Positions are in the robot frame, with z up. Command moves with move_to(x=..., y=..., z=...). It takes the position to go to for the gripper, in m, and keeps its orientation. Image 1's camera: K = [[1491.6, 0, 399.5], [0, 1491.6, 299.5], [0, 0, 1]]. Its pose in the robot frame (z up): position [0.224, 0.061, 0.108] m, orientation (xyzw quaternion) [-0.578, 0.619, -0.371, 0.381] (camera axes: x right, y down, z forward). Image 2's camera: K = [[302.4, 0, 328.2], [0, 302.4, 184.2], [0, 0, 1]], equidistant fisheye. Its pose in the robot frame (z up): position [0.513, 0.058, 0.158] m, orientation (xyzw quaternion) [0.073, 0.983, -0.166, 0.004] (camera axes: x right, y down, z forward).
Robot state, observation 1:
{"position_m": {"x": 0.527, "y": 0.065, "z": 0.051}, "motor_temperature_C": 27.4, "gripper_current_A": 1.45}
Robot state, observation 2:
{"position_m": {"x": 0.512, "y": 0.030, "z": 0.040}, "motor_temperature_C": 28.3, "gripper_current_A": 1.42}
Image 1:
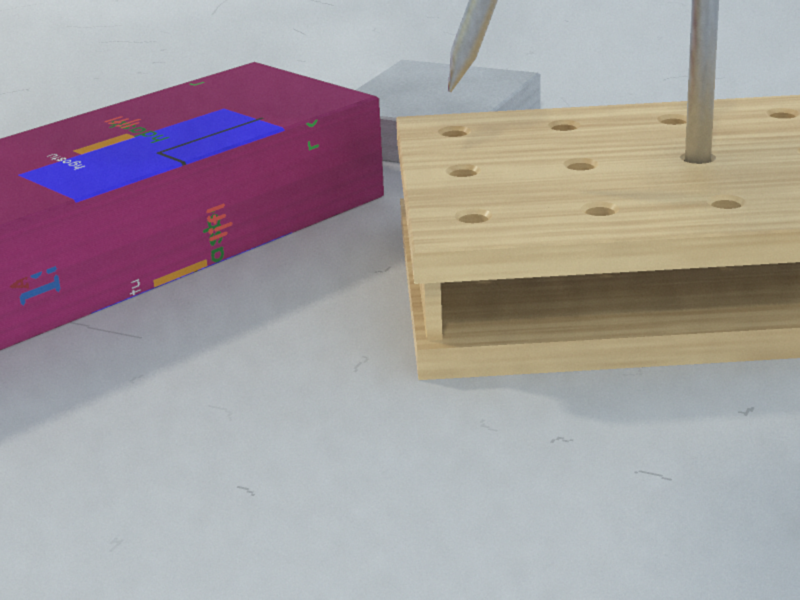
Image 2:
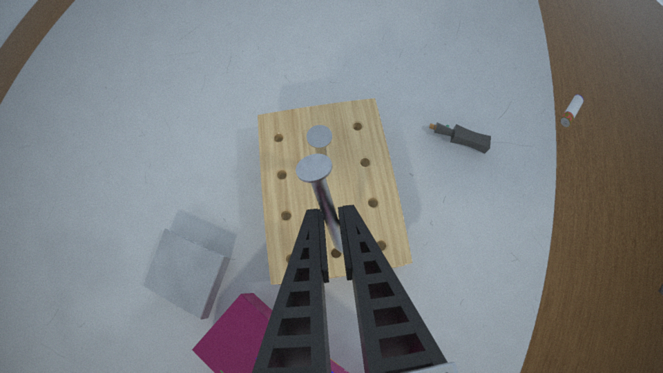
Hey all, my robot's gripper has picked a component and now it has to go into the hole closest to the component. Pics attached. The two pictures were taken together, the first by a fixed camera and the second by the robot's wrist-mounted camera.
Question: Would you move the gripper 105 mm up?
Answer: move_to(x=0.512, y=0.030, z=0.145)
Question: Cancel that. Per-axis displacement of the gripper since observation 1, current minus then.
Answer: {"x": -0.015, "y": -0.035, "z": -0.011}
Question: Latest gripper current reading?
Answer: 1.42 A
